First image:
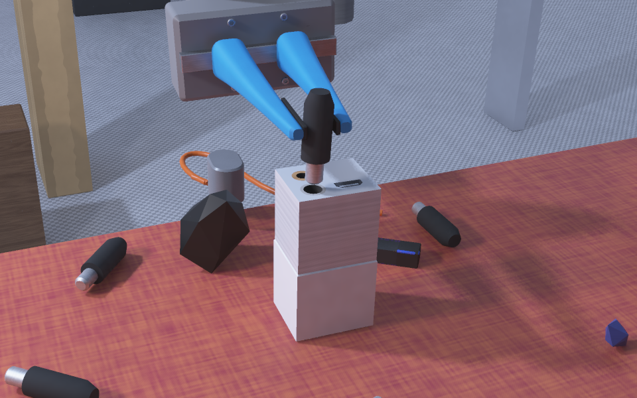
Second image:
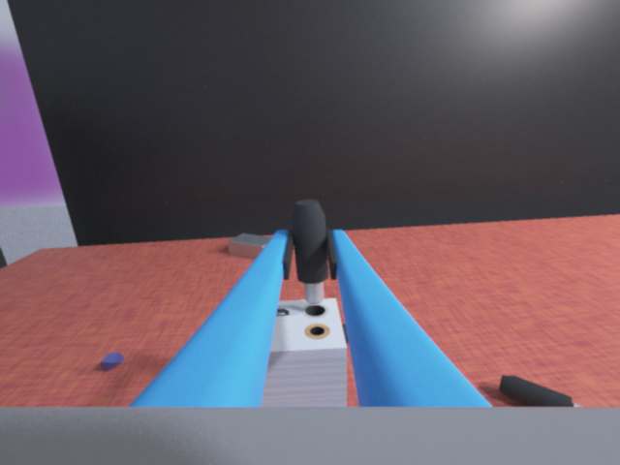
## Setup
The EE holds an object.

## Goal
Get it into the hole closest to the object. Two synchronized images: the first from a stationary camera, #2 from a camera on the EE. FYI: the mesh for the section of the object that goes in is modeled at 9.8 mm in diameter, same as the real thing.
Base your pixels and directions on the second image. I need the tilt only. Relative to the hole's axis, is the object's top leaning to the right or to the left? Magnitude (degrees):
3° left
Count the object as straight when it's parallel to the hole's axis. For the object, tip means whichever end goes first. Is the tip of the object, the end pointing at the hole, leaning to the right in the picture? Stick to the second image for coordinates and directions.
Yes
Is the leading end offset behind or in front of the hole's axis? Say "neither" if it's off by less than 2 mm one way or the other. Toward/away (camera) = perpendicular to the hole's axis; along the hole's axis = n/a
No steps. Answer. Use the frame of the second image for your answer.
neither
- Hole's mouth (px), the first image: (312, 189)
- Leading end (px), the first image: (313, 181)
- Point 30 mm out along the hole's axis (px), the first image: (314, 139)
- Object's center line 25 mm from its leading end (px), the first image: (316, 139)
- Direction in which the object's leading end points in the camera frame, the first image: [-0.07, 0.89, 0.46]
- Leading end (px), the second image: (314, 300)
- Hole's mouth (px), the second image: (315, 310)
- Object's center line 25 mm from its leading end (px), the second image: (311, 256)
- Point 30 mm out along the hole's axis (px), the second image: (313, 256)
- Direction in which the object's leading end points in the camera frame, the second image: [0.08, 0.94, 0.33]
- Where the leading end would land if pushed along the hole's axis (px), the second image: (315, 309)
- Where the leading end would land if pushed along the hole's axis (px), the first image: (313, 190)
